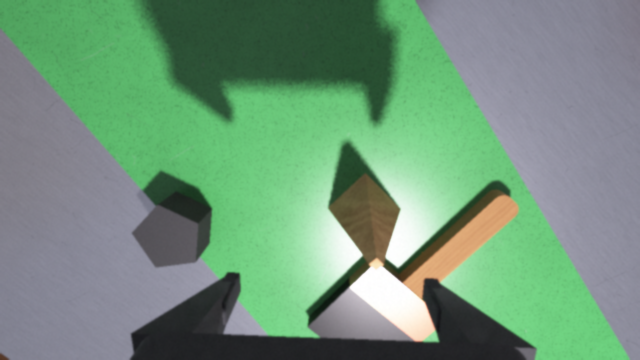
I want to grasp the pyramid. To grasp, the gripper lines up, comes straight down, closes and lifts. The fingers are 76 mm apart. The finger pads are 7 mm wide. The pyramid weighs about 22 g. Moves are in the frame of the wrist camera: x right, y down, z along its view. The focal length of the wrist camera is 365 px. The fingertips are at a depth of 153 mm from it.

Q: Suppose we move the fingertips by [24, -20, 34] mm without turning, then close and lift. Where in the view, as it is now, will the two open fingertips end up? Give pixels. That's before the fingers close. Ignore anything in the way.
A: [301, 224] and [450, 228]

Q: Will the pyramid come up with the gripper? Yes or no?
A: No

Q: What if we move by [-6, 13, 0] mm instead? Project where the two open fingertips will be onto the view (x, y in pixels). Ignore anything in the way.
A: [227, 311] and [409, 318]

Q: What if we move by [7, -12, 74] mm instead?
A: [278, 229] and [400, 232]

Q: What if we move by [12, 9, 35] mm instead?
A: [279, 280] and [427, 285]

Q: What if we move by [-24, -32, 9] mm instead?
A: [191, 204] and [362, 208]

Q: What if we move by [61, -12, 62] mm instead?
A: [367, 233] and [498, 236]
